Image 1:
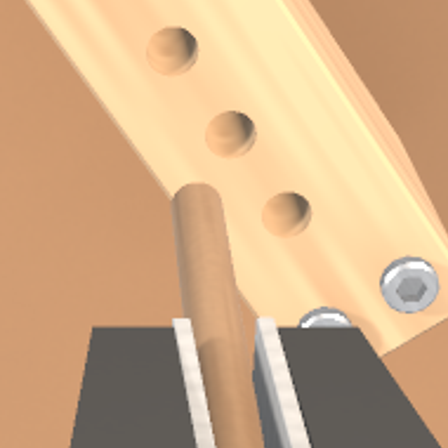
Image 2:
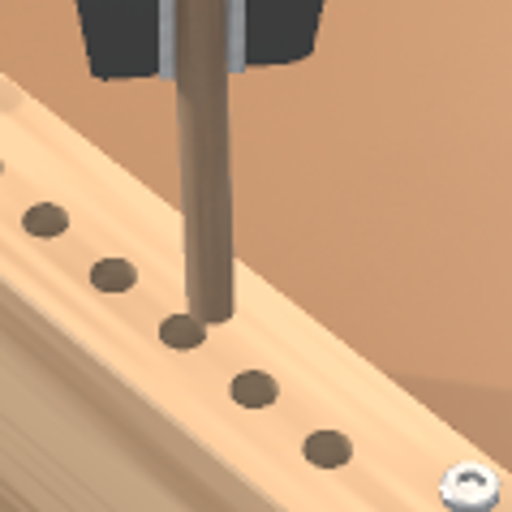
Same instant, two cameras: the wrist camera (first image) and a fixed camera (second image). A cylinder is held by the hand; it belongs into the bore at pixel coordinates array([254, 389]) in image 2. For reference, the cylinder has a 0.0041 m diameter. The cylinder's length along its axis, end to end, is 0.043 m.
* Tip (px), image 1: [196, 205]
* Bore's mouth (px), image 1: [230, 135]
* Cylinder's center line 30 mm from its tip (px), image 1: [224, 399]
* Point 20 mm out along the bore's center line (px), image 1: [260, 237]
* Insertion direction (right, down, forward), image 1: [-0.02, -0.44, 0.90]
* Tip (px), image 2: [211, 307]
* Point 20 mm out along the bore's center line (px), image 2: [258, 228]
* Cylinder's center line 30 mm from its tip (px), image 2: [200, 42]
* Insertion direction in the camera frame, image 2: [0.00, 0.58, 0.81]
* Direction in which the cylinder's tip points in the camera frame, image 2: [0.04, 0.58, 0.82]
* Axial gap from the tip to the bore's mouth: 12.2 mm
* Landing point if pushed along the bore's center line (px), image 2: [209, 403]
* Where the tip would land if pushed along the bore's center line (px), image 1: [182, 146]
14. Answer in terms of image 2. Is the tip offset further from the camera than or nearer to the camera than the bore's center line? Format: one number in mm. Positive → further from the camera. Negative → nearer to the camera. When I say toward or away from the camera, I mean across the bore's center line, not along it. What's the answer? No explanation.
-1.6
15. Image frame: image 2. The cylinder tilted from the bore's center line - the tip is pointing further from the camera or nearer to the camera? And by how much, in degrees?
Further, 0.4°
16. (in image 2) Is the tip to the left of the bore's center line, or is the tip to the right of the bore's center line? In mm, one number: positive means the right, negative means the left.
-3.8
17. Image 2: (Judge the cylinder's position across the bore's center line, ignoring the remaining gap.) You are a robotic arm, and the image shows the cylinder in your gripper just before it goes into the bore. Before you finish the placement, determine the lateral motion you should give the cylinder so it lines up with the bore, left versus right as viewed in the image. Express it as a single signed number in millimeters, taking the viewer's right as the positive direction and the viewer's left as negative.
+3.8 mm
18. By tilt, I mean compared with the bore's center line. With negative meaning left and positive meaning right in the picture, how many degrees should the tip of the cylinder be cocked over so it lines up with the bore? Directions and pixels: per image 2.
-2.1°
